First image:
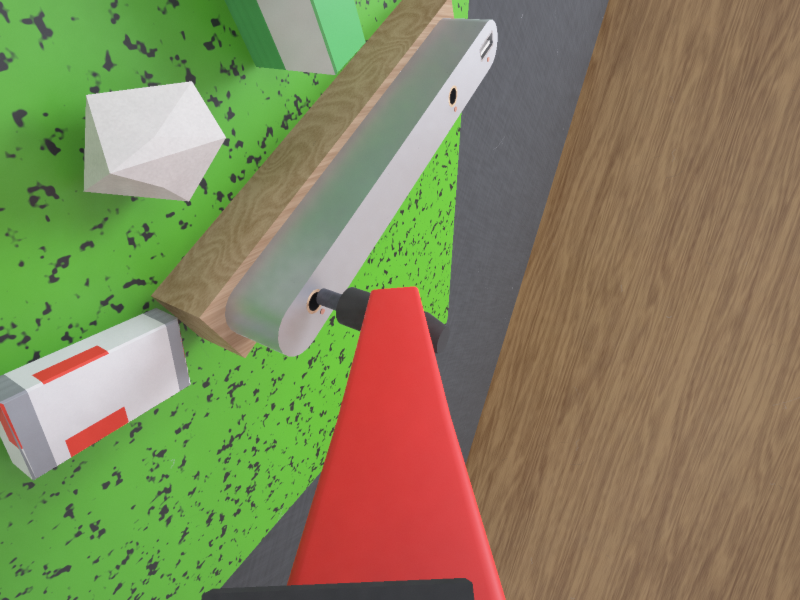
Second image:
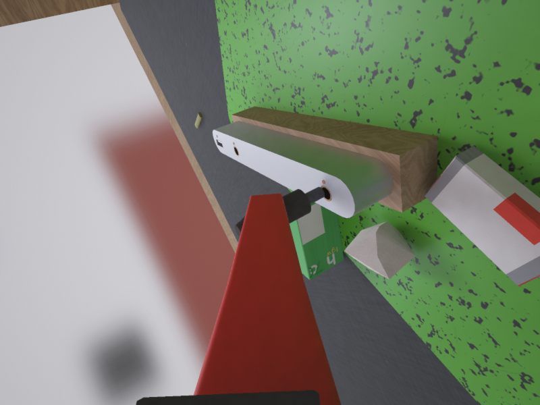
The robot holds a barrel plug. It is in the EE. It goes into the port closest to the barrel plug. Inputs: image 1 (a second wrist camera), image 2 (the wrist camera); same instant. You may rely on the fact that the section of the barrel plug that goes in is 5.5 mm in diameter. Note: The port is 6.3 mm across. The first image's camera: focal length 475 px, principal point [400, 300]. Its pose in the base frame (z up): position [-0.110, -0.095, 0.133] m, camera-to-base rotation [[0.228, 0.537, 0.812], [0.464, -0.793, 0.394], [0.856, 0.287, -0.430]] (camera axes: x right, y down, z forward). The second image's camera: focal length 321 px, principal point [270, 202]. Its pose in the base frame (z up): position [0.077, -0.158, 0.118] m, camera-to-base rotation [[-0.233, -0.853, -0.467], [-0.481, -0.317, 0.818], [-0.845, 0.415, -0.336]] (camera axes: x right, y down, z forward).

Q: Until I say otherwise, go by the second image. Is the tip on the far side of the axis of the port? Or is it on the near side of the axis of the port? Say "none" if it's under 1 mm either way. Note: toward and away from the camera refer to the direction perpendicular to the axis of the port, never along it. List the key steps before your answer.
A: The second image: tip at [322, 191], port at [326, 193]
The first image: tip at [320, 295], port at [315, 301]
Let g be the gap along the axis, d the offset away from the second image's camera, and s the offset downward in the second image
s ≈ -1.6 mm
In the second image it looks 1.1 mm out along the axis: 0.87 g + 0.49 d = 1.1
In the first image it looks -2.3 mm across the axis (down is positive): -0.98 d + 0.19 s = -2.3
Solving: g = 0.1 mm, d = 2.0 mm
=> Far side
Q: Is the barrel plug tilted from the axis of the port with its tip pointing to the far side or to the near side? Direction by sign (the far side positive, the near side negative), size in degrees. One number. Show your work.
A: Tip at [322, 191]
30 mm back along its center line: [267, 219]
If it were straight, that would be at [267, 219]
The difference has a component of 0.0 px to the near side
At about 0.71 px/mm, that's 0.0 / 0.71 = 0.0 mm
Its back end leans asin(0.0 / 30) = 0° that way
=> 0
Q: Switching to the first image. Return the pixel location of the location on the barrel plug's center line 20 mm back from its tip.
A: [372, 314]
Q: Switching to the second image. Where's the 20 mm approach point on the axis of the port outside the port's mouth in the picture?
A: [290, 211]
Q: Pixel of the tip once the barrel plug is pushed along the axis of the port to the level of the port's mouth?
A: [322, 191]
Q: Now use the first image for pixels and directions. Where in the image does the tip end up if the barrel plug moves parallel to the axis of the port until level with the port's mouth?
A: [319, 295]
